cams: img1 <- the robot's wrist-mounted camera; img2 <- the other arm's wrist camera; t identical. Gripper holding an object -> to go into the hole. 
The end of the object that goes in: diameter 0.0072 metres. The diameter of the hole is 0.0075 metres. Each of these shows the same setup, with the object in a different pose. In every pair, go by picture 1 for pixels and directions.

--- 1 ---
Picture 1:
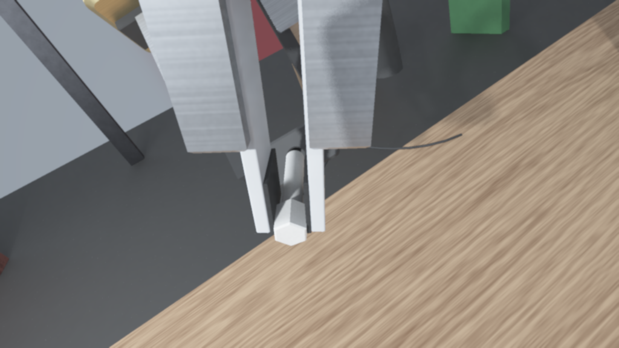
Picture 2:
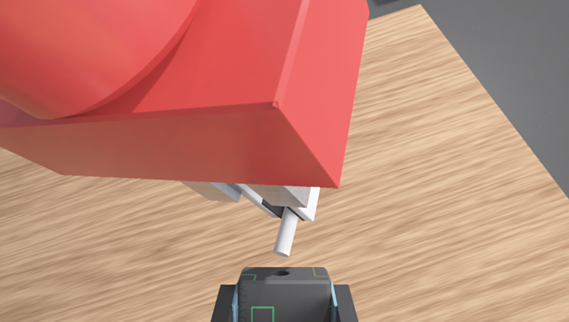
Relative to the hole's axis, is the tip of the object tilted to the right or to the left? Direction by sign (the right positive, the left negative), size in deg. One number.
-2
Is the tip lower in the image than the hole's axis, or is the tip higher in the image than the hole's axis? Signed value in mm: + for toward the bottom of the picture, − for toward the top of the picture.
0.1
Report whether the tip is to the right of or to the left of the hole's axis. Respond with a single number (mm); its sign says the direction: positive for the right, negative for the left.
0.0
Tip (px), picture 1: (295, 157)
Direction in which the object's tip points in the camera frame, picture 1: [0.00, -0.65, 0.76]

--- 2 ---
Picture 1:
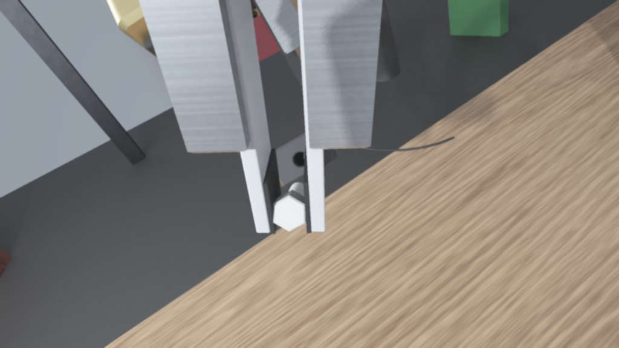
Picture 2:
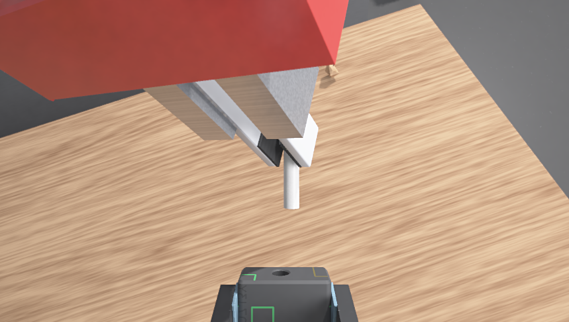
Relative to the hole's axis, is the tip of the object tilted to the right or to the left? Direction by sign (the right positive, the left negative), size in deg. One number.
0
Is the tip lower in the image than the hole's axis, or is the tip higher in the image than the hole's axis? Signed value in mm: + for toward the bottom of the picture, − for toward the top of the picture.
11.4
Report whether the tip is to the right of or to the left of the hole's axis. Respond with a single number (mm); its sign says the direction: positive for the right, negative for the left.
0.9
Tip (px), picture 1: (298, 190)
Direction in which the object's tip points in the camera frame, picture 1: [0.04, -0.12, 0.99]
